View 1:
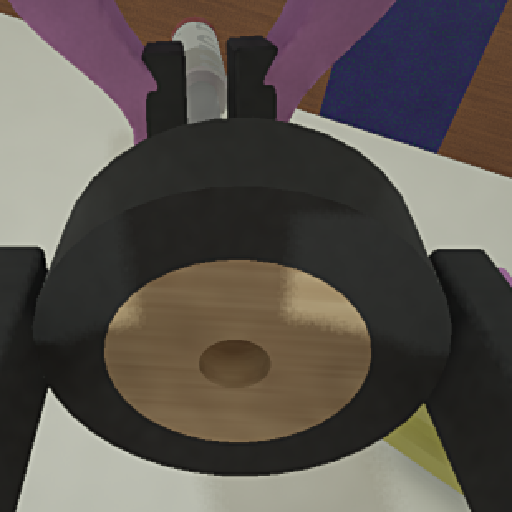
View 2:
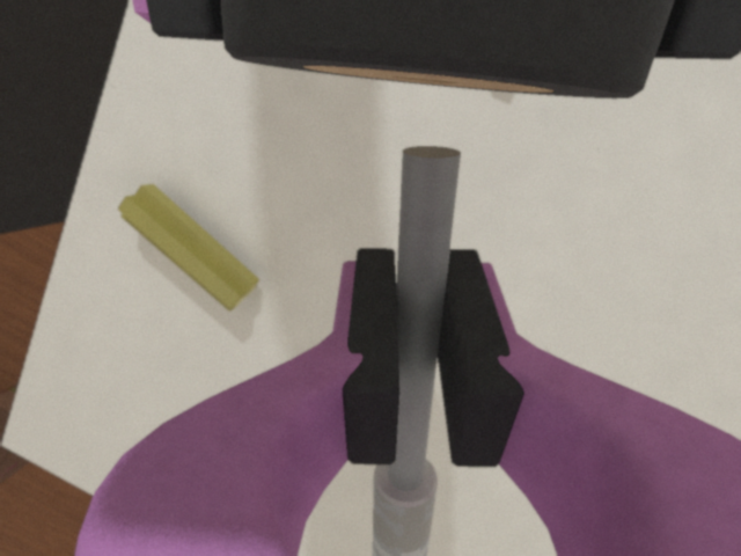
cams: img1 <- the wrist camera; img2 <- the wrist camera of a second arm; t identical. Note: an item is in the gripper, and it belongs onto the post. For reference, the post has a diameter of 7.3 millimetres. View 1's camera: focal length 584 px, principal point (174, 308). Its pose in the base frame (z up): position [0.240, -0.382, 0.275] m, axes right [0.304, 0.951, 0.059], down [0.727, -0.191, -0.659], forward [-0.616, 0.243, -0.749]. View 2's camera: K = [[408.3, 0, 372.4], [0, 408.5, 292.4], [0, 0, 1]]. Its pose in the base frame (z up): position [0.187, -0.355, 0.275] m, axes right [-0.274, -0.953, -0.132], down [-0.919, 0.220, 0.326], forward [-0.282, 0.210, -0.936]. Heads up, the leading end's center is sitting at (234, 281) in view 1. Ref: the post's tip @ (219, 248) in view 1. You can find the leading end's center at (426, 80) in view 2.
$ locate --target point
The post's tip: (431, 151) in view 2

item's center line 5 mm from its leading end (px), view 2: (432, 29)
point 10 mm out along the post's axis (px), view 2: (438, 59)
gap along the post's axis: 7.9 mm
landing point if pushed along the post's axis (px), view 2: (421, 151)
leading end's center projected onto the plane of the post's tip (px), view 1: (229, 248)
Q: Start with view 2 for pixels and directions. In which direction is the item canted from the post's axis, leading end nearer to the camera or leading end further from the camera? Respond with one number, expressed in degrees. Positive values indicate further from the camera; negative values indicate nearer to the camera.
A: -5
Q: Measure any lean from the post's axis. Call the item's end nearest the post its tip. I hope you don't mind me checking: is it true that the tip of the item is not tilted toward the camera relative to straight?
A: No
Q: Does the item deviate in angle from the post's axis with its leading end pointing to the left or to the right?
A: left
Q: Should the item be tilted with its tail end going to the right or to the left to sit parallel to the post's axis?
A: left
